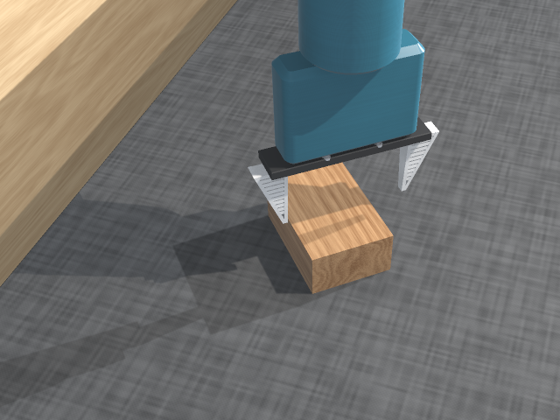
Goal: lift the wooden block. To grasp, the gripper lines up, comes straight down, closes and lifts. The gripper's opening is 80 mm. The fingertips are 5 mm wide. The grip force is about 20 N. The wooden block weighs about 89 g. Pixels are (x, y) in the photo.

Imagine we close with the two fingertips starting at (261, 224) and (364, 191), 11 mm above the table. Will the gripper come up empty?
No.
